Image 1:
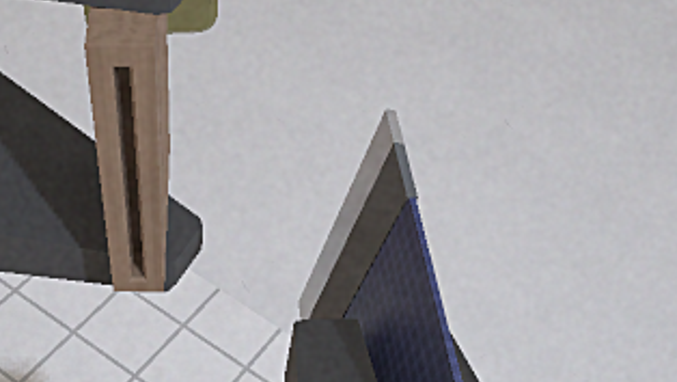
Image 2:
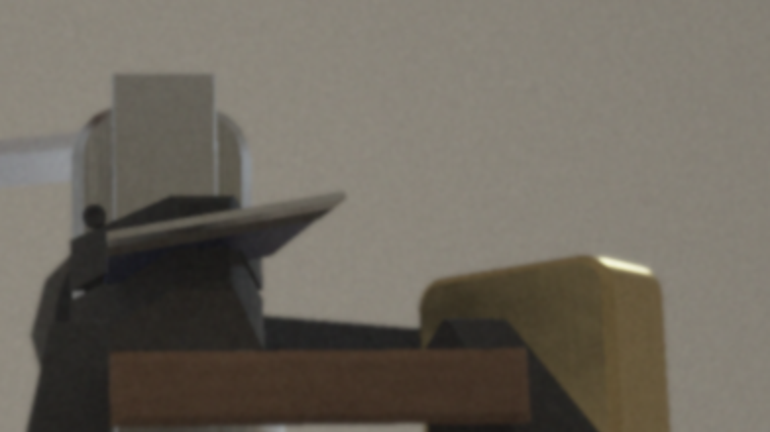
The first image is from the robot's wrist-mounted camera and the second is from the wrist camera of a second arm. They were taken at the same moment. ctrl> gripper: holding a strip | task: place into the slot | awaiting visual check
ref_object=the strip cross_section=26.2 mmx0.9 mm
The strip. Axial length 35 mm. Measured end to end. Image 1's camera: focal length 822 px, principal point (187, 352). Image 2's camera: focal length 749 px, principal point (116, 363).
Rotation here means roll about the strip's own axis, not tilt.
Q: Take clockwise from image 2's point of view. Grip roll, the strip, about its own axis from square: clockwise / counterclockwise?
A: Counterclockwise
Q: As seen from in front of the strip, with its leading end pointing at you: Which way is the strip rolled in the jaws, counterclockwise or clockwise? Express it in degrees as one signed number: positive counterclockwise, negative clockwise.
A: 9.6
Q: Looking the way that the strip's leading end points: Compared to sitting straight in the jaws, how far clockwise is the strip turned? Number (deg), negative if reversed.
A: 9.6
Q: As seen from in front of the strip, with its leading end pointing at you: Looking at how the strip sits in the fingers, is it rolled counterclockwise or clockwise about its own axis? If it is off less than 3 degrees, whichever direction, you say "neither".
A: Counterclockwise
